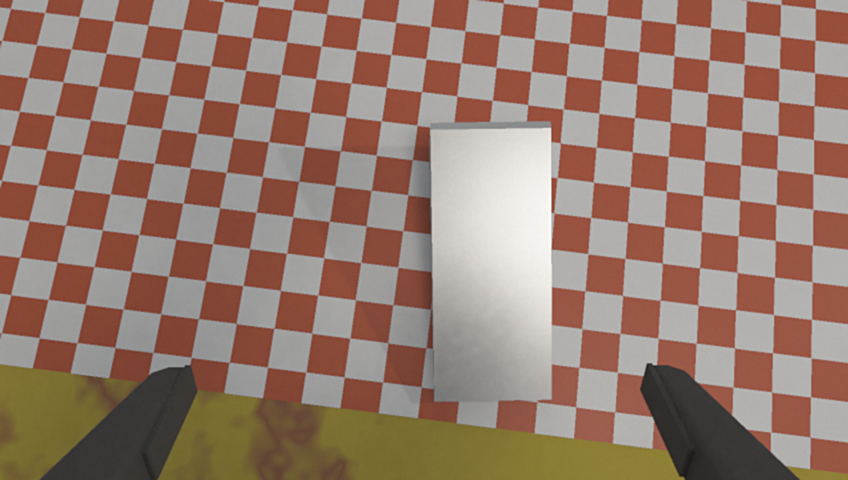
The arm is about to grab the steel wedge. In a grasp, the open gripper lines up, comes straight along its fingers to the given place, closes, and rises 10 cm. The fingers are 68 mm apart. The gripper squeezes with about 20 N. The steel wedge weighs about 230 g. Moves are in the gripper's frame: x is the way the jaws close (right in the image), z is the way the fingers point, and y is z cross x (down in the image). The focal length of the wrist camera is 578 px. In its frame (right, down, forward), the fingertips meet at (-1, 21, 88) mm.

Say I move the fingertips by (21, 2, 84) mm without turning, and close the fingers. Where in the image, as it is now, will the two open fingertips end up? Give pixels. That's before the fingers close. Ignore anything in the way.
(371, 168) and (614, 168)

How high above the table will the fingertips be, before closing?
16 mm

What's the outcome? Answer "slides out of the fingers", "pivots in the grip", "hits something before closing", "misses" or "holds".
holds

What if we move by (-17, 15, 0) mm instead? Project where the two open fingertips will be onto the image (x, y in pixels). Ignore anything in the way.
(107, 446) and (520, 444)

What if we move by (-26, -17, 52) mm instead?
(139, 147) and (456, 147)
